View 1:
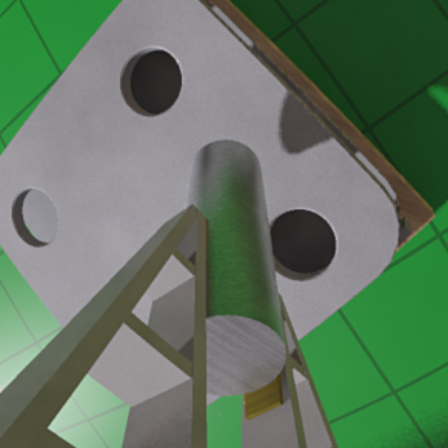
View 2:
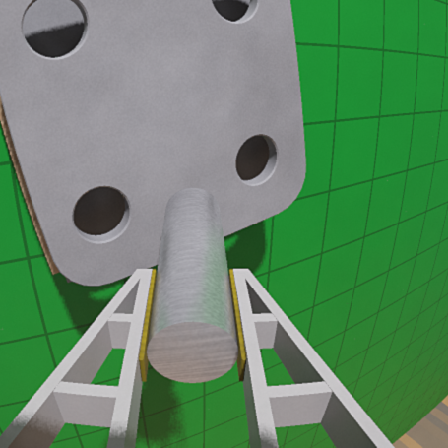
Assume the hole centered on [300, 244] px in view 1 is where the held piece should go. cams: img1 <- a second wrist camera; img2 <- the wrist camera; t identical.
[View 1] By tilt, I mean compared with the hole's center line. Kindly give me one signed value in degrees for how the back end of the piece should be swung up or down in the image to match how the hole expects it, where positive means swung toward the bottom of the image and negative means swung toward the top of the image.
-20°

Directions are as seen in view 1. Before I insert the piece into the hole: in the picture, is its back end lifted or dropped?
Dropped

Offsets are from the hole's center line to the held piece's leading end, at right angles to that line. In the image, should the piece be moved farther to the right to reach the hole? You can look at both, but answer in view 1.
Yes

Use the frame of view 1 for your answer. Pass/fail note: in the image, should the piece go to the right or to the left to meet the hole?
To the right

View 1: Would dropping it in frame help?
Yes

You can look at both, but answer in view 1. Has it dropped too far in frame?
No

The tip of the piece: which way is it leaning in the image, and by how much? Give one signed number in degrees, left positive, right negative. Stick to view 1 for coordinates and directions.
17°

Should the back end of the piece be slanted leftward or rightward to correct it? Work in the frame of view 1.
It should be slanted leftward.
